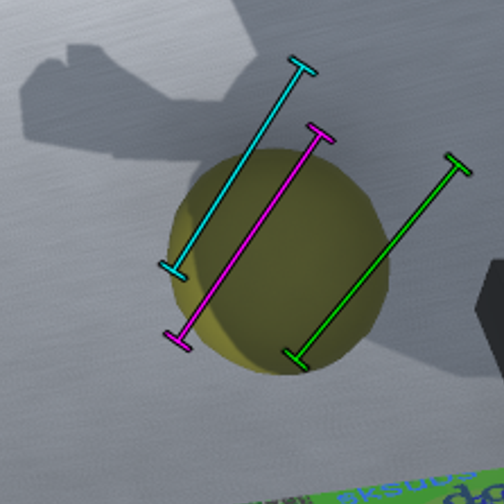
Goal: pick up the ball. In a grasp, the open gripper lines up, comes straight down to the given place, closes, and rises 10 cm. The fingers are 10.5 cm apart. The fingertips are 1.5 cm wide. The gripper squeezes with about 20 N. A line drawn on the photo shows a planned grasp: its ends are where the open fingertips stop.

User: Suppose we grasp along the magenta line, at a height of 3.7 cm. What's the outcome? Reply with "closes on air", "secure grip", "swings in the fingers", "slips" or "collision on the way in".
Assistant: secure grip
